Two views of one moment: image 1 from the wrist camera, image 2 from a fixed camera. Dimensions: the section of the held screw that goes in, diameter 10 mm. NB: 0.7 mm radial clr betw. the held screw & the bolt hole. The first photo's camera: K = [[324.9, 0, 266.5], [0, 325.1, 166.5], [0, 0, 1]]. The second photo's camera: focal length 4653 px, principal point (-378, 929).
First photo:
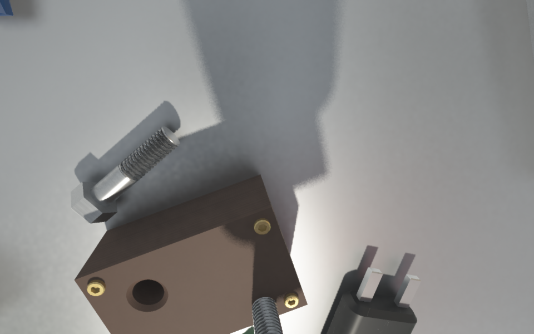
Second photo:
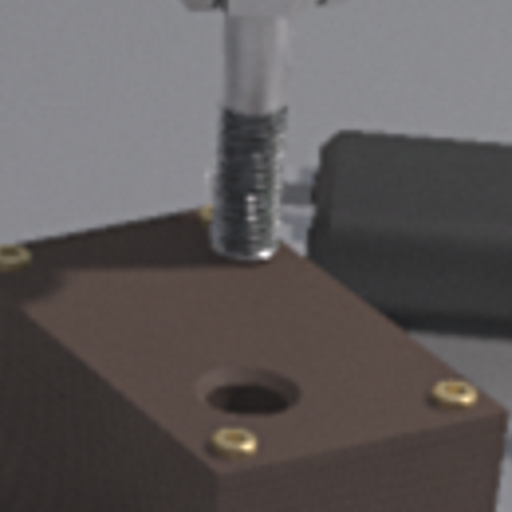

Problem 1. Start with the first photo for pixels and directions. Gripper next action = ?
Tilt the held screw's back end 2° further from the camera, pivoting on its tip. Move the held screw 43 mm to the left and 5 mm nearer to the camera. Then guide it straight in.
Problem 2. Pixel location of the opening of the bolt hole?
(147, 295)
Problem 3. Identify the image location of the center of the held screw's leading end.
(264, 306)
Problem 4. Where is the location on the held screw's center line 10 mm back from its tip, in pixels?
(267, 326)
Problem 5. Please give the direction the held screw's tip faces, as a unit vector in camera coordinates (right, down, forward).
[-0.12, -0.28, 0.95]
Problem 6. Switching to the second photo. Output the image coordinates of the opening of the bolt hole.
(247, 391)
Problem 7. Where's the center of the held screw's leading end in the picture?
(244, 246)
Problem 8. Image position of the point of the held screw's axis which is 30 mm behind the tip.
(256, 53)
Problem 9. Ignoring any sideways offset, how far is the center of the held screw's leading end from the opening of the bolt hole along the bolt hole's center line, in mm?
1 mm
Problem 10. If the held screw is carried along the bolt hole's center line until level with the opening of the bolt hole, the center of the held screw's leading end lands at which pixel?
(243, 253)
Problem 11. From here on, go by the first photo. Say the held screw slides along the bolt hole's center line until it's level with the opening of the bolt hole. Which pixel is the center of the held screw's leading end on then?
(263, 304)
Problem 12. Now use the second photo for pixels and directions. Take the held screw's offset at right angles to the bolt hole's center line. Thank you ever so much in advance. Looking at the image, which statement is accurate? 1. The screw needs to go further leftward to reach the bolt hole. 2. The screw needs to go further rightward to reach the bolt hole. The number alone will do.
2
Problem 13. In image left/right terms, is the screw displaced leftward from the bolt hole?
Yes
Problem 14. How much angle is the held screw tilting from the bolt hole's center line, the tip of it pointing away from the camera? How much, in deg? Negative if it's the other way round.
+1
